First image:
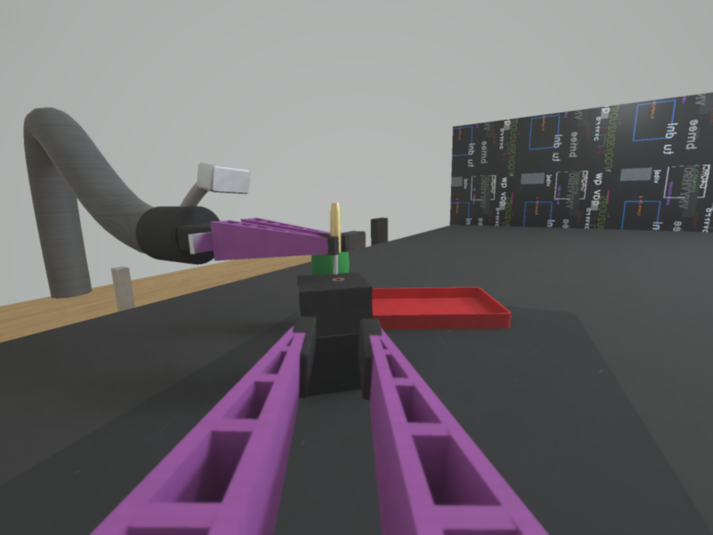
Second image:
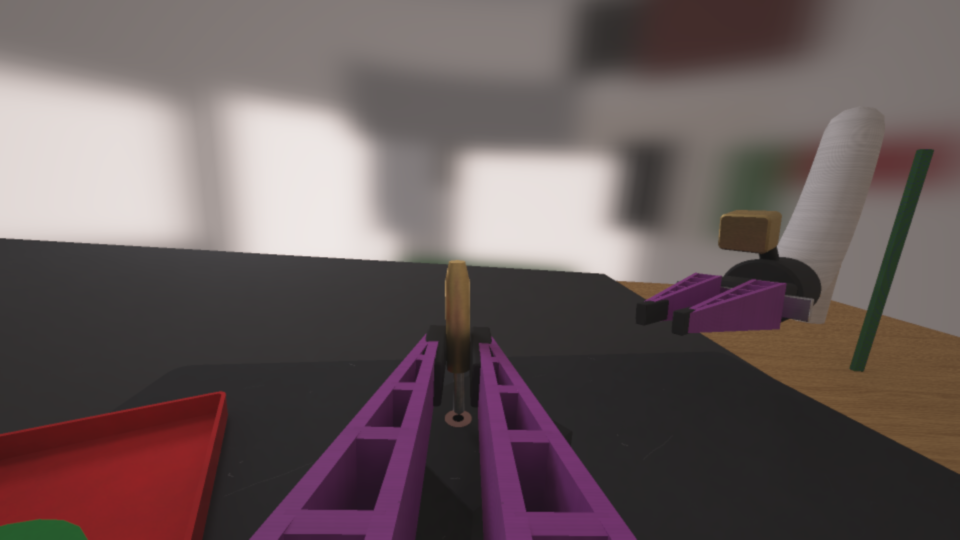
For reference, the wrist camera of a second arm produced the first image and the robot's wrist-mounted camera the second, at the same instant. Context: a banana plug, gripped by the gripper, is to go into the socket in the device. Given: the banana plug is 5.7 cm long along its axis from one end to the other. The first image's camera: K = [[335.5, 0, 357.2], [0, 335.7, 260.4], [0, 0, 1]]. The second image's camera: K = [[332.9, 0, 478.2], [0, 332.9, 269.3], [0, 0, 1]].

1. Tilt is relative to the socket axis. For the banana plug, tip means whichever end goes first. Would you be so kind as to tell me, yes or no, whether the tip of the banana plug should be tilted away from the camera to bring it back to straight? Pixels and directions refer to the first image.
Yes

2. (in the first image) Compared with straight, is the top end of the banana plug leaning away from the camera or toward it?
Away

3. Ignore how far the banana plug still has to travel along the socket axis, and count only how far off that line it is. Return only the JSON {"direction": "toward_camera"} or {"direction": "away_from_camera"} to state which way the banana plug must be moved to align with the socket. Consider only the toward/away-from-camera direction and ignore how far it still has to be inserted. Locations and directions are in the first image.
{"direction": "toward_camera"}

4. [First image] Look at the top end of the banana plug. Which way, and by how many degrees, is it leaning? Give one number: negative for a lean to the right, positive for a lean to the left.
-2°

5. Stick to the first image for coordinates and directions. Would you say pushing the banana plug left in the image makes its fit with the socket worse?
Yes

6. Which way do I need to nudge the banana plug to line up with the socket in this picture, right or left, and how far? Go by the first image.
Right, 2 mm
